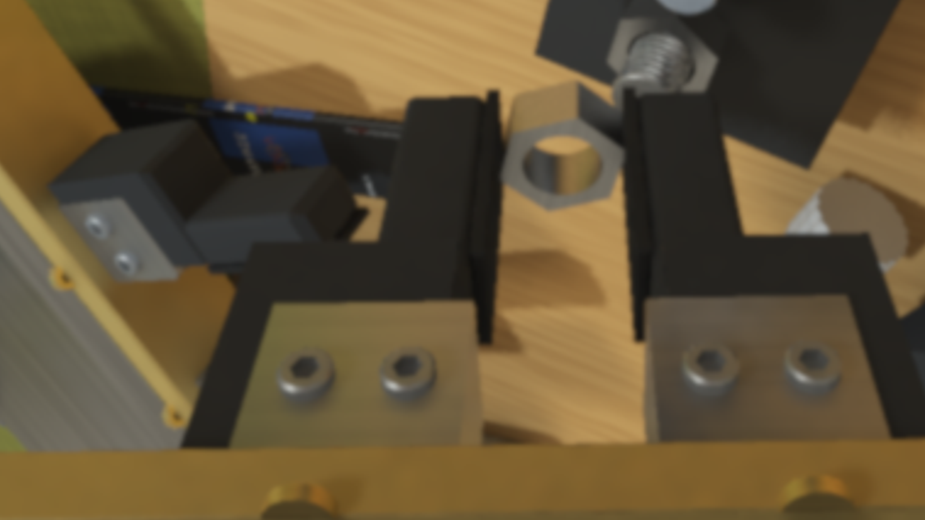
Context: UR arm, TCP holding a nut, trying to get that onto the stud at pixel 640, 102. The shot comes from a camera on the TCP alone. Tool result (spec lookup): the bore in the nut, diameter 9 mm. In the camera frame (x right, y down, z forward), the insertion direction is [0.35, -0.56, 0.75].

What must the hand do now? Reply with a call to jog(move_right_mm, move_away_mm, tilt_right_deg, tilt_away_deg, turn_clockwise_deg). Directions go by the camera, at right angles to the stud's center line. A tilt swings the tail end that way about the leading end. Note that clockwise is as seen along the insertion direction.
jog(6.9, -2.6, -19, 7, 0)
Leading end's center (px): x=562, y=125
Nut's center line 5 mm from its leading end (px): x=562, y=155
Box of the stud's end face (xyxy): [610, 76, 671, 126]
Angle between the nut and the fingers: 5°
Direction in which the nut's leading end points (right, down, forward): [-0.01, -0.60, 0.80]
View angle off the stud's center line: 43°
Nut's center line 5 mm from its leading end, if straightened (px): x=546, y=153
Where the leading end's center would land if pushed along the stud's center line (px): x=582, y=89
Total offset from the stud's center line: 7 mm
